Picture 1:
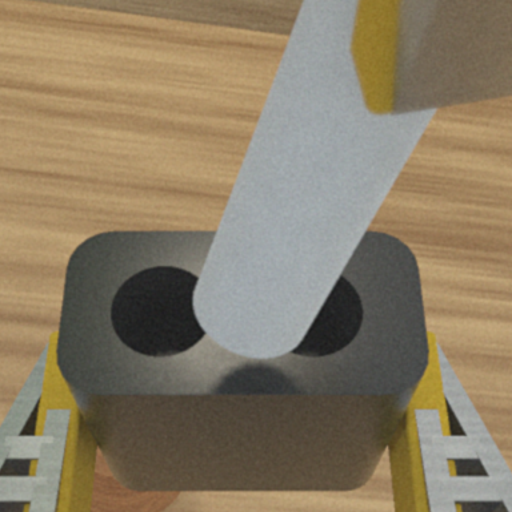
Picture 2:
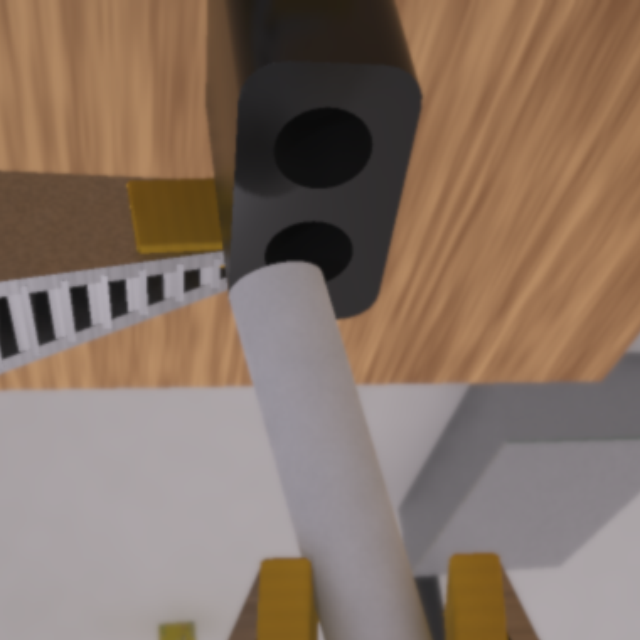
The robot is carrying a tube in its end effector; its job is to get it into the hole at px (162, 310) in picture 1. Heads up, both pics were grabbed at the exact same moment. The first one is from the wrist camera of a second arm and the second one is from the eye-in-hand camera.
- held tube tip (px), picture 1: (250, 308)
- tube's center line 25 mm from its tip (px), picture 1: (337, 127)
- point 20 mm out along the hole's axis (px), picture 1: (144, 218)
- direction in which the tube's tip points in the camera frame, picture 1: [-0.27, 0.60, 0.75]
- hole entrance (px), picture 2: (323, 149)
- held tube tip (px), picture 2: (275, 286)
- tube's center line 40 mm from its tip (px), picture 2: (361, 581)
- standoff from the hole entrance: 13.3 mm
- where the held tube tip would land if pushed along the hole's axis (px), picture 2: (264, 213)
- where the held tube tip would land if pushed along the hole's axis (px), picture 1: (249, 360)
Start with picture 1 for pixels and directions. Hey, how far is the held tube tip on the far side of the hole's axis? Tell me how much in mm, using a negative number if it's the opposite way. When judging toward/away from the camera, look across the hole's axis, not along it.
-8.0
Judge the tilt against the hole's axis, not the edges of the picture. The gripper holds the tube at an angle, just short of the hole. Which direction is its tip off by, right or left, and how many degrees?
Left, 17 degrees
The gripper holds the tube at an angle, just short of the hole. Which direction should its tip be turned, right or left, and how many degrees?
Right, 17 degrees
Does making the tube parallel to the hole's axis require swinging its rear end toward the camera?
yes
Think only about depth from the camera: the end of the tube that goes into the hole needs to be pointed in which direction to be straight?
Away from the camera
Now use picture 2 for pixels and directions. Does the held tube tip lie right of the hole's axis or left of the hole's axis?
left
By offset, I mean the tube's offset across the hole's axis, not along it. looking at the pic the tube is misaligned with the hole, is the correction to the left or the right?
to the right
